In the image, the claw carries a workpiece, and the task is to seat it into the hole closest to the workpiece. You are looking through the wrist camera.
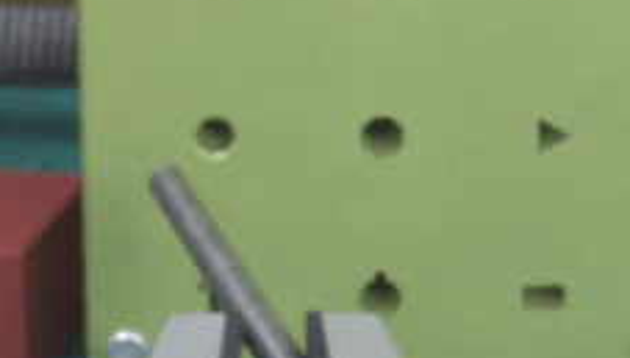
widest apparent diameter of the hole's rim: 37 px
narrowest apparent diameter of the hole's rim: 35 px
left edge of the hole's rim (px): (196, 134)
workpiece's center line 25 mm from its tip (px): (254, 319)
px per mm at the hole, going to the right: 7.6
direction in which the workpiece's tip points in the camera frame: [-0.44, -0.41, 0.80]
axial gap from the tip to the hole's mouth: 13 mm
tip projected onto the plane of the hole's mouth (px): (173, 142)
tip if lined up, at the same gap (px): (210, 174)
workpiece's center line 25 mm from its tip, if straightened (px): (145, 272)
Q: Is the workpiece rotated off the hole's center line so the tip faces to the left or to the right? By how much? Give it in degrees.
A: left, 28°
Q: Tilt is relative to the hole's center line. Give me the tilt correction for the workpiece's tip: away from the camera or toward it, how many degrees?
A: Away from the camera, 13°
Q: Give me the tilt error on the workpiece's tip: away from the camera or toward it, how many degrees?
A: Toward the camera, 13°
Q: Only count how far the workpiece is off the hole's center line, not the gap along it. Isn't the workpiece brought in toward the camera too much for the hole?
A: No
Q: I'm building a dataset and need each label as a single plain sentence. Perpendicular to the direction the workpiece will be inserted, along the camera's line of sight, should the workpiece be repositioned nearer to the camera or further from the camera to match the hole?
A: It should be repositioned nearer to the camera.
